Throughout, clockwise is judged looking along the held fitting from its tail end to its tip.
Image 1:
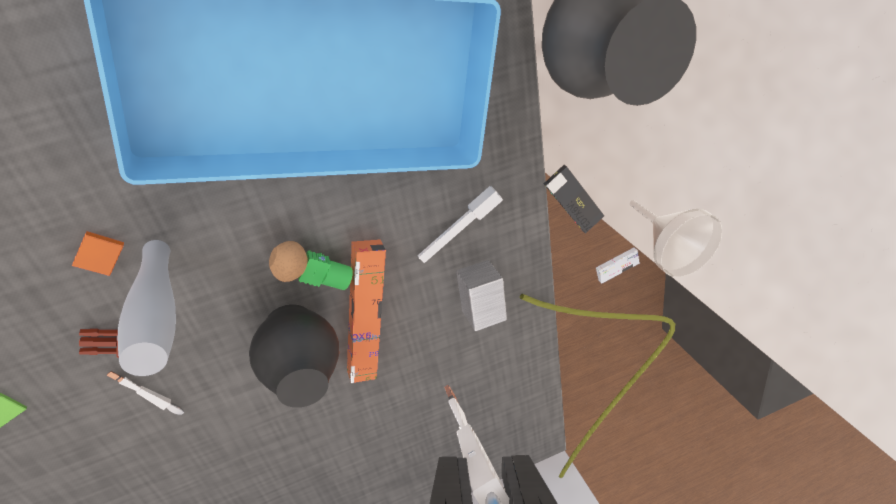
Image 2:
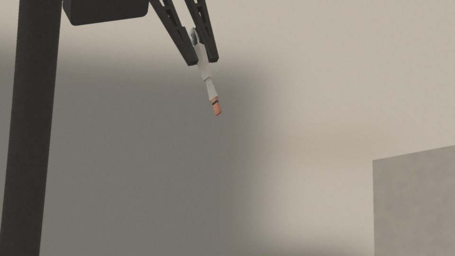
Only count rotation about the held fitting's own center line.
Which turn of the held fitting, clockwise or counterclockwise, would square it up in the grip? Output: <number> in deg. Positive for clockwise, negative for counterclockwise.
29.9
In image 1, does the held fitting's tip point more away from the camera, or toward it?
Away
